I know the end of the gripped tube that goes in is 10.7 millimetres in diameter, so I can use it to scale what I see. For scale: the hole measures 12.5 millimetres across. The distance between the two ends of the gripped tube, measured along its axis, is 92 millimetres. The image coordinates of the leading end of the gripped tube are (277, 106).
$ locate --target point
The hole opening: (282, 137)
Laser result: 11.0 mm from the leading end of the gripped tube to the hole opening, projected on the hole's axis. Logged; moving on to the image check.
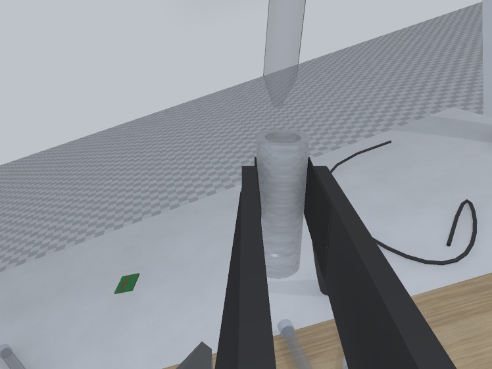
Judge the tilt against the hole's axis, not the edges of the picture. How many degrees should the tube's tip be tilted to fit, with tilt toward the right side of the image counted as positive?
3°
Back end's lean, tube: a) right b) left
a
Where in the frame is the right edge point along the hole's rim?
(301, 137)
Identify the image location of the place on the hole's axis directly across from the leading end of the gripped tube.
(284, 105)
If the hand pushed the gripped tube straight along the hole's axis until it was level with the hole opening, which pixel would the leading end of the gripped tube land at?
(275, 139)
